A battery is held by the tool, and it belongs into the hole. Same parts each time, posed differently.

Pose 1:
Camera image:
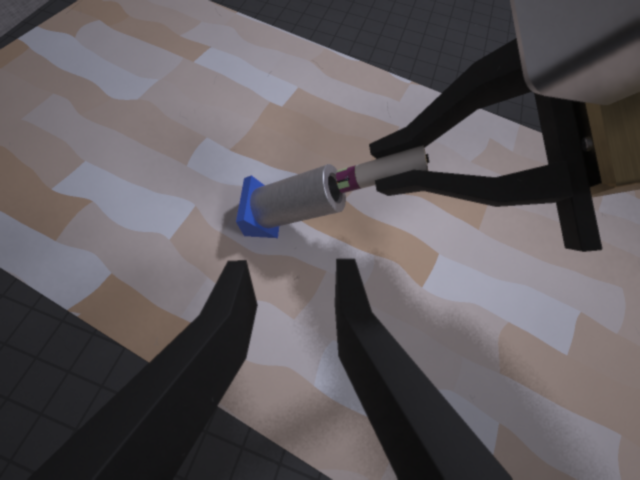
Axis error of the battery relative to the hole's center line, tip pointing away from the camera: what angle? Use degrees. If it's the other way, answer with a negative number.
-3.7
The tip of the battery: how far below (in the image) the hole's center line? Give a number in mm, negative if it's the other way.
-3

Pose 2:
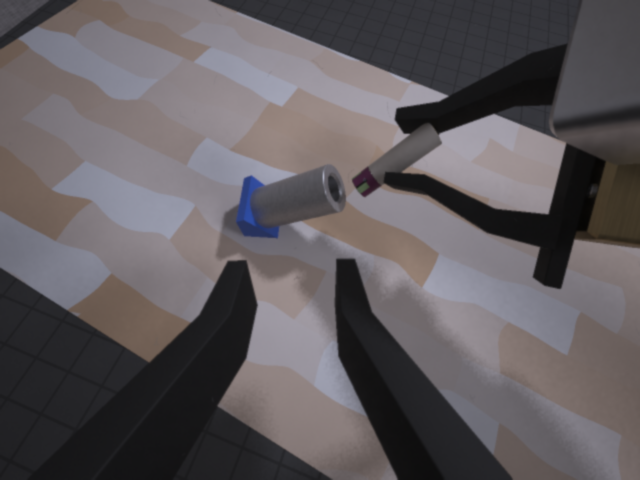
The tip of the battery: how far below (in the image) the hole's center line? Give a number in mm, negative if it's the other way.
4

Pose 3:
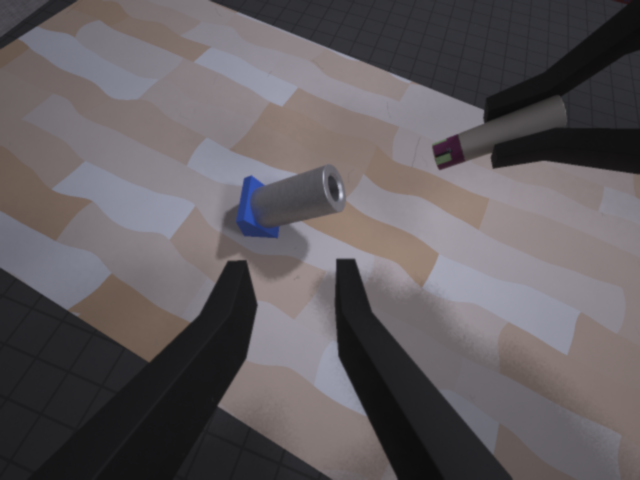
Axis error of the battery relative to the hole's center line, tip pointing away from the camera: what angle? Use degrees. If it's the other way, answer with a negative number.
1.4
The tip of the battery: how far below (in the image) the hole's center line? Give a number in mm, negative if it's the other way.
-1

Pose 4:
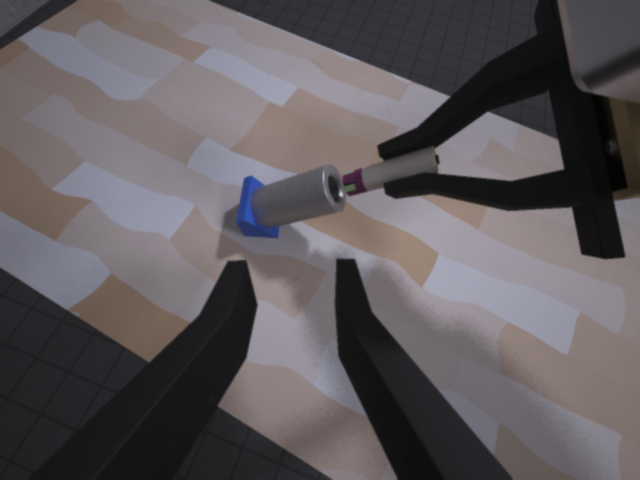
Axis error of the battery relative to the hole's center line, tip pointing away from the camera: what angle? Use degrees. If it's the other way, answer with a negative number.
0.0
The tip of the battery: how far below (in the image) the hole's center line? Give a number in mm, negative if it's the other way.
0
